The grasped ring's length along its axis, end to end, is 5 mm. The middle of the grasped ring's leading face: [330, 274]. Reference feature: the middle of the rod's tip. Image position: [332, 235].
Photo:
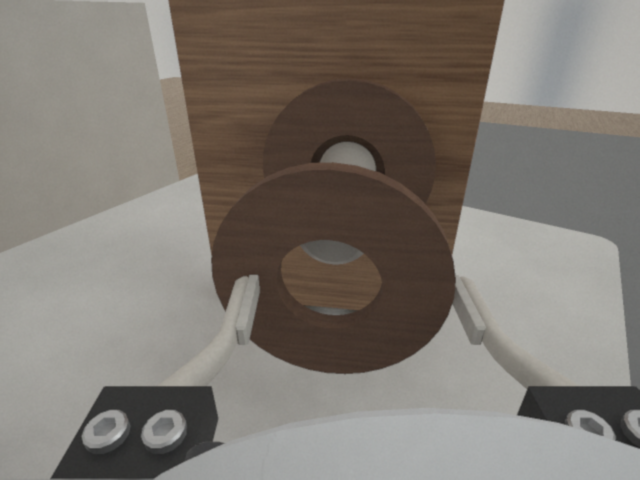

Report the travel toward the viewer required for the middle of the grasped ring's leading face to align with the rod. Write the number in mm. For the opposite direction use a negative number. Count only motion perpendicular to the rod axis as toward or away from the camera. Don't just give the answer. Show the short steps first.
Leading end at [330, 274], rod at [332, 235]
Gap along the axis ≈ 2.0 mm
Pushed straight on, it lands at [331, 270]
Its miss has a component of 33.5 px away from the viewer
Scale that way ≈ 3.53 px/mm
Offset = 33.5 / 3.53 = 9.5 mm
=> +9.5

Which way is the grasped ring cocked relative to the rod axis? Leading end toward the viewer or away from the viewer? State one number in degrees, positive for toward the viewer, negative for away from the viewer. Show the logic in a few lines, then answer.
Leading end at [330, 274]
10 mm back along its center line: [325, 300]
If it were straight, that would be at [325, 301]
The difference has a component of 0.8 px toward the viewer
At about 3.56 px/mm, that's 0.8 / 3.56 = 0.2 mm
Its tail end leans asin(0.2 / 10) = 1° that way, so its leading end points away from the viewer
=> -1

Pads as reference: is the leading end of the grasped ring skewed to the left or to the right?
right
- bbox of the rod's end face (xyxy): [301, 207, 363, 261]
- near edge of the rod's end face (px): [337, 208]
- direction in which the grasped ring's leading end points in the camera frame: [0.15, -0.48, 0.87]
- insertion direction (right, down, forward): [0.14, -0.50, 0.85]
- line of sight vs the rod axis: 30°
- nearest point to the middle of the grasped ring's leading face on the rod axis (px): [331, 240]
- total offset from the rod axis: 9.6 mm
